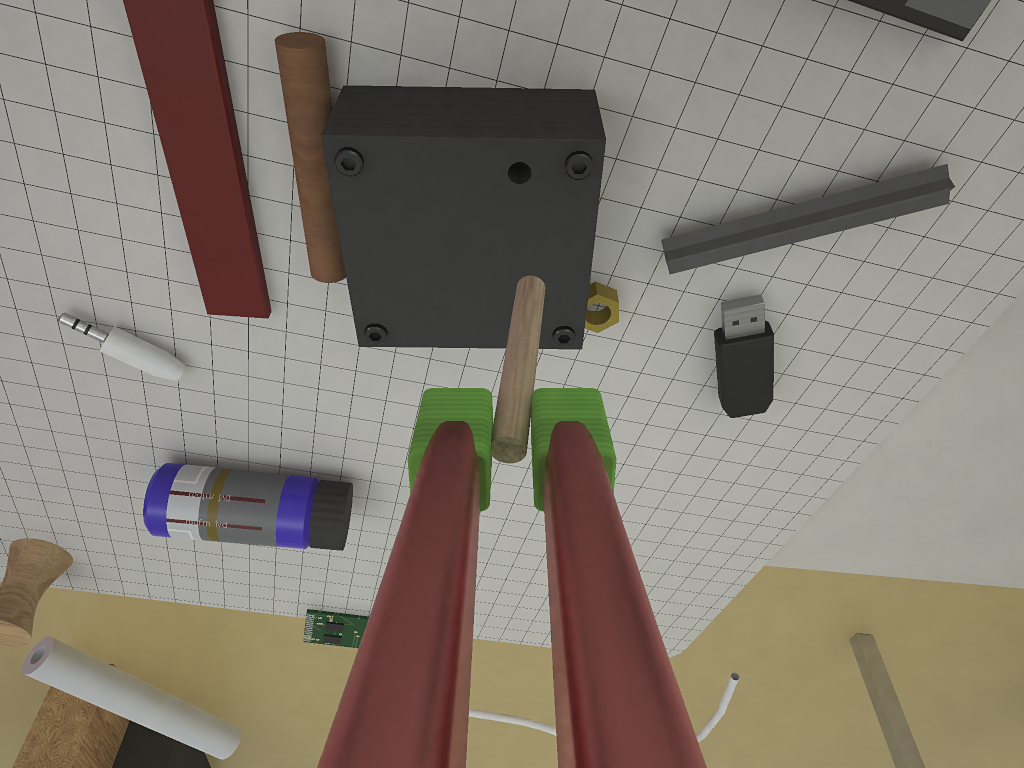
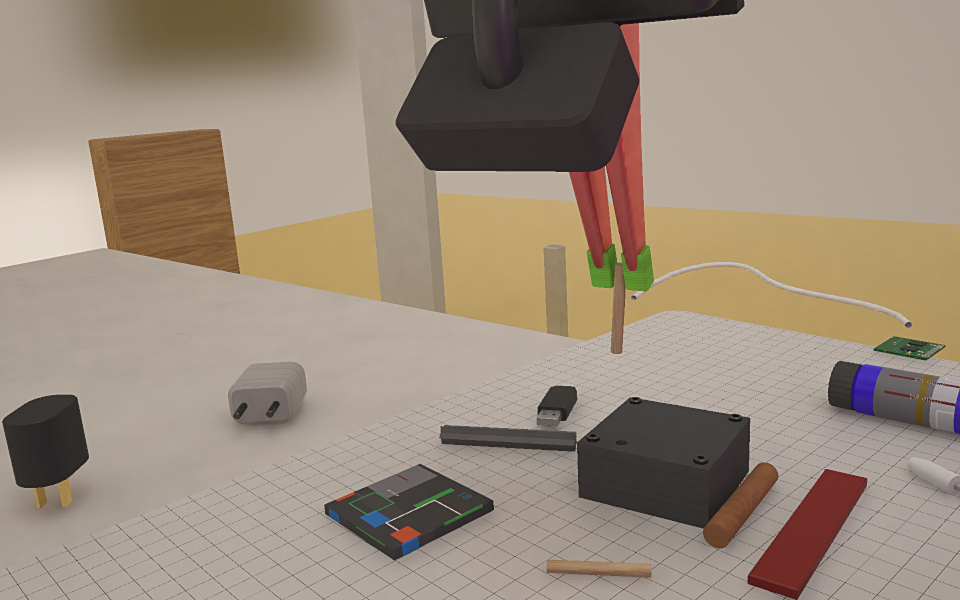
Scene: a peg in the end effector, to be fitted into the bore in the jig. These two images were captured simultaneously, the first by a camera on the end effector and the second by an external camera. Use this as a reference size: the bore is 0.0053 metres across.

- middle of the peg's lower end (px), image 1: [531, 287]
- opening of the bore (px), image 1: [519, 173]
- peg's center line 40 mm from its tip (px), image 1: [508, 447]
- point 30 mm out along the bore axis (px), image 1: [520, 247]
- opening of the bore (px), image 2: [621, 442]
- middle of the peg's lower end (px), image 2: [616, 351]
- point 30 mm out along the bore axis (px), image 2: [620, 380]
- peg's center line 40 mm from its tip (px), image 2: [620, 265]
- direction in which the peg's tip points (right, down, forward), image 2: [0.01, 0.93, 0.36]
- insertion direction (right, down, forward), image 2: [0.06, 0.96, 0.26]
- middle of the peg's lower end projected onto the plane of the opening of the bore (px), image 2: [618, 442]
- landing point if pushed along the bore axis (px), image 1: [527, 173]
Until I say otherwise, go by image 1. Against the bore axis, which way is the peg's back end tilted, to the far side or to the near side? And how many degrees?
near side, 4°
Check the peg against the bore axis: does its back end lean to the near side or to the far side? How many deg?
near side, 4°
